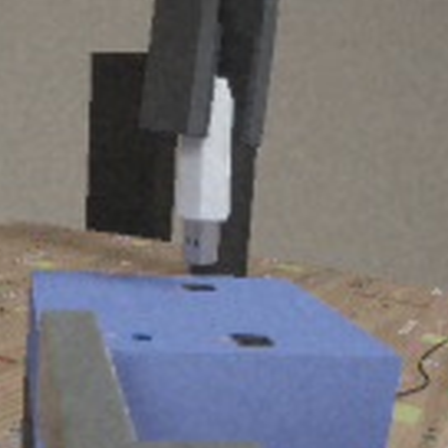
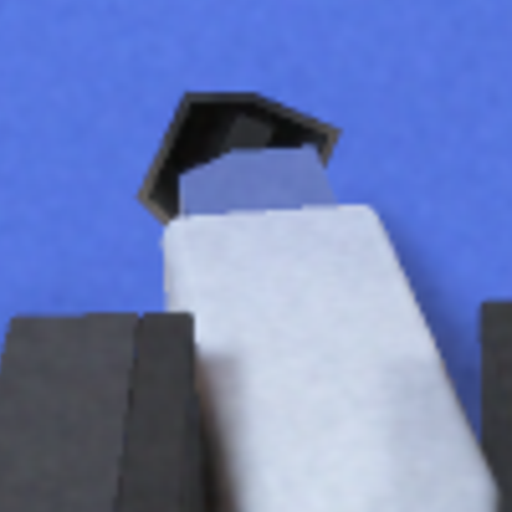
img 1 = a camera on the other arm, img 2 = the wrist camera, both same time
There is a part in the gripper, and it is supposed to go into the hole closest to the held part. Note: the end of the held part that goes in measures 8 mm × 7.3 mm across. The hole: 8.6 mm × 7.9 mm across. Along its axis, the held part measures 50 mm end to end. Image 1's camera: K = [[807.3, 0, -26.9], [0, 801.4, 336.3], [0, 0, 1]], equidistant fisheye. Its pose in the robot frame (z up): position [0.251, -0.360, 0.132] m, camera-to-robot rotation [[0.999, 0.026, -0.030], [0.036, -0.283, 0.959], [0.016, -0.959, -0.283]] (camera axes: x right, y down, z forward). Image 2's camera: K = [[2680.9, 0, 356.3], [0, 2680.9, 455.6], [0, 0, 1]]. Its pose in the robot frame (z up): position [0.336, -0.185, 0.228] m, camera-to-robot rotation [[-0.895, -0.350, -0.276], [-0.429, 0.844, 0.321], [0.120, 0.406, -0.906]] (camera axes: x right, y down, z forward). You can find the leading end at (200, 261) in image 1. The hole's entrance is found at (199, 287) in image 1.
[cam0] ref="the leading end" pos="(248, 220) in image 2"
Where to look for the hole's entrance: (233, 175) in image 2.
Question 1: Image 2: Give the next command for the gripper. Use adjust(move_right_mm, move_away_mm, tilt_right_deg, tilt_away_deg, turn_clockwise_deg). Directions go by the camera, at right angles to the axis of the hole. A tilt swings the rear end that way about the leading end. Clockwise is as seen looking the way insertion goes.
adjust(-0.2, -0.2, -1, -1, 27)
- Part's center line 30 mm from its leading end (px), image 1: (205, 152)
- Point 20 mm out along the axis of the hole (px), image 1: (204, 216)
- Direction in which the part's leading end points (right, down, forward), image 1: [0.01, 0.96, 0.28]
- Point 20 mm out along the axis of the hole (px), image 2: (265, 302)
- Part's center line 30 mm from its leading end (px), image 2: (320, 453)
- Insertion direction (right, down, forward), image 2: [-0.12, -0.41, 0.91]
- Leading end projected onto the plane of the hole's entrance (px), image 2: (237, 177)
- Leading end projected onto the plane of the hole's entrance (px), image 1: (198, 287)
